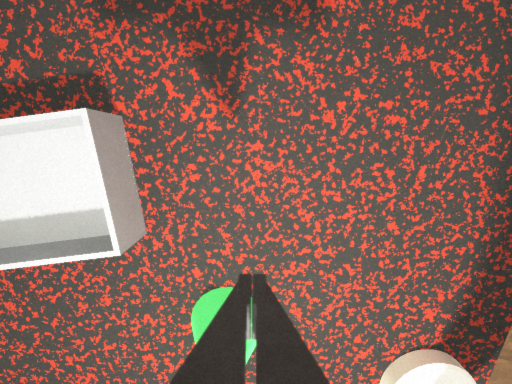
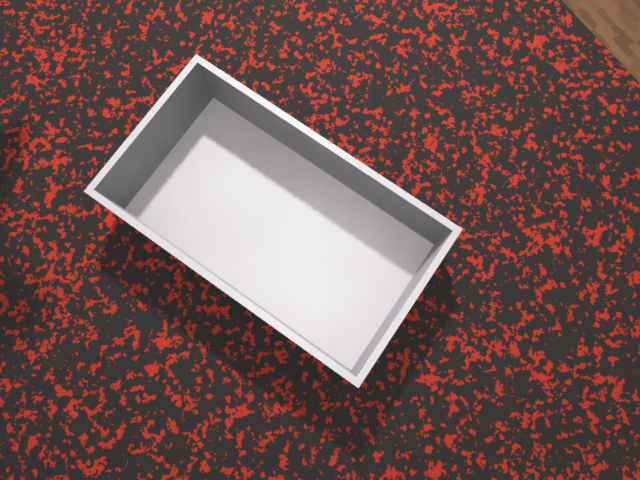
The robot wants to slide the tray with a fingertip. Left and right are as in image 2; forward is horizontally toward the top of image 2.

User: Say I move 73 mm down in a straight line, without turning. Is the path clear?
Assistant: Yes.
